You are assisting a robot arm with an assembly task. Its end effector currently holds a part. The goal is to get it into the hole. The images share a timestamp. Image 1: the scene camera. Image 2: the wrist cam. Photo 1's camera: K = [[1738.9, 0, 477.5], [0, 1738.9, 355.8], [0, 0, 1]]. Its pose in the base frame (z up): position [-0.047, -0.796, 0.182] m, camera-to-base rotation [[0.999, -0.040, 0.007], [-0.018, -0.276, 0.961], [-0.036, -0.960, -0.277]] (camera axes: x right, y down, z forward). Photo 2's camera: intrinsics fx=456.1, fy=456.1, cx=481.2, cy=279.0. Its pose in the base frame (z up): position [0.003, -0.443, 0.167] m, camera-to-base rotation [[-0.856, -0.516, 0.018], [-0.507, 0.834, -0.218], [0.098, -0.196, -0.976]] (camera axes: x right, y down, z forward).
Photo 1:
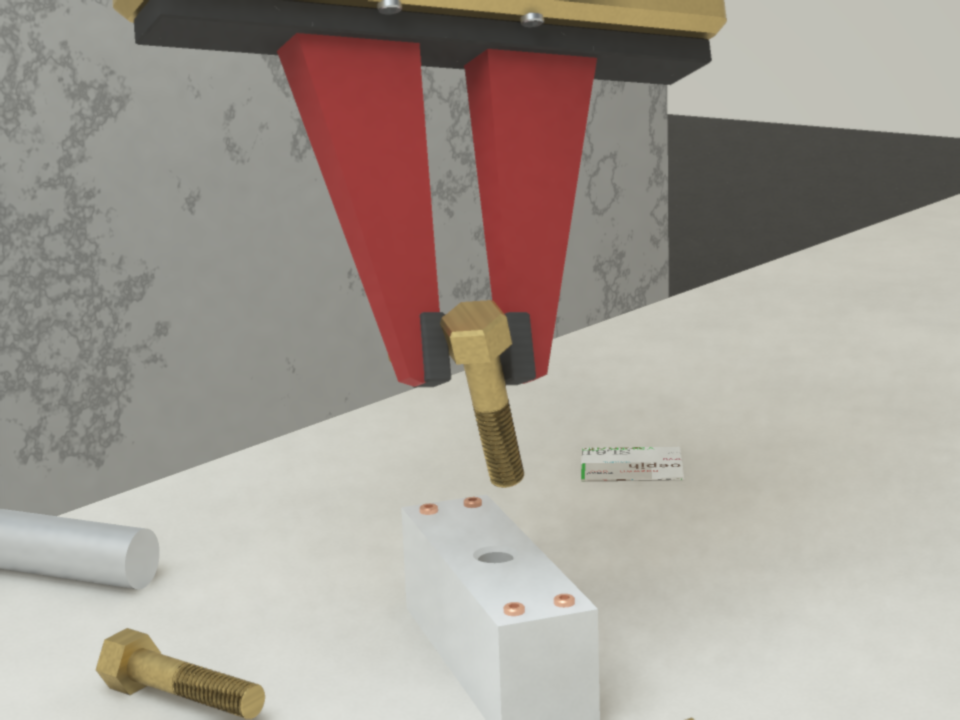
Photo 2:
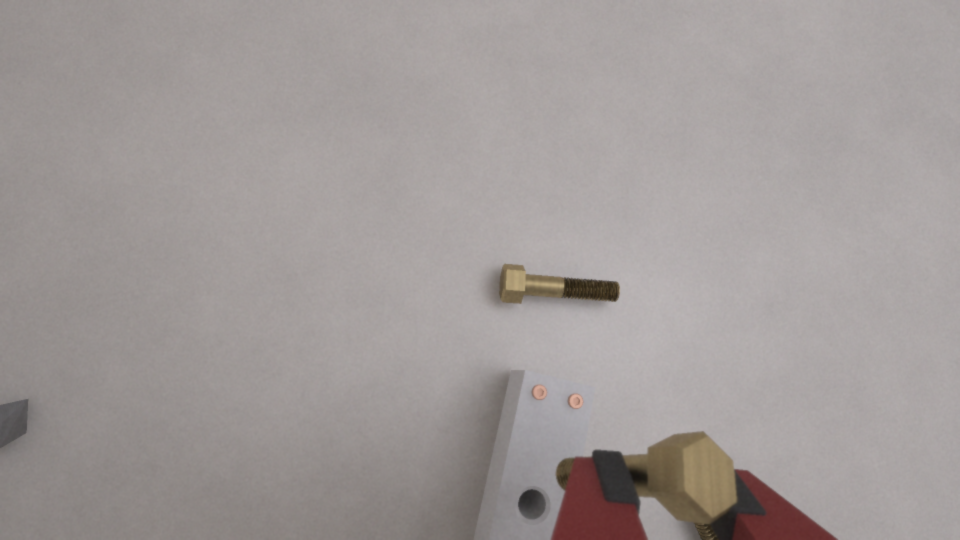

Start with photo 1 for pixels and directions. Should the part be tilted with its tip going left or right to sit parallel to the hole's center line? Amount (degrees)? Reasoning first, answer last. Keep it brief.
Tip at (507, 477)
30 mm back along its center line: (482, 366)
If it were straight, that would be at (502, 345)
The difference has a component of 20.9 px left
At about 4.72 px/mm, that's 20.9 / 4.72 = 4.4 mm
Its back end leans asin(4.4 / 30) = 8° that way, so its tip points right
Final answer: left, 8 deg
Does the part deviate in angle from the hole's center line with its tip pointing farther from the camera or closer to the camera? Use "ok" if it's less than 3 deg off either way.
farther
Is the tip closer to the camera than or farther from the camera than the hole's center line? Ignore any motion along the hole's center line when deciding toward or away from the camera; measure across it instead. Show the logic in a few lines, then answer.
Photo 1: tip at (507, 477), hole at (495, 554)
Photo 2: tip at (568, 475), hole at (532, 505)
Let g be the gap along the axis, d the offset away from photo 1's camera, and s the offset to the right in photo 1
s ≈ 3.2 mm
In photo 1 it looks 16.7 mm out along the axis: 0.92 g + 0.38 d = 16.7
In photo 2 it looks 11.3 mm across the axis (right is positive): -0.93 d - 0.37 s = 11.3
Solving: g = 23.7 mm, d = -13.4 mm
Final answer: closer
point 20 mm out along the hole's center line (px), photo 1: (492, 472)
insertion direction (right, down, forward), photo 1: [0.04, 0.96, 0.28]
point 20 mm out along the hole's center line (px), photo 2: (549, 528)
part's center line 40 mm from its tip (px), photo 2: (696, 475)
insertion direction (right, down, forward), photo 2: [-0.10, 0.20, 0.98]
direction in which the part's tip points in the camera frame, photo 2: [-0.38, 0.36, 0.85]
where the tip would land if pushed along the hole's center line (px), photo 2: (546, 457)
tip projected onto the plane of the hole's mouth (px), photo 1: (510, 577)
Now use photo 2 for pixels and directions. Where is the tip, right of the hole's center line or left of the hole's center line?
right
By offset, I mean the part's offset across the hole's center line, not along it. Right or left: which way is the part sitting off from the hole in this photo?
right
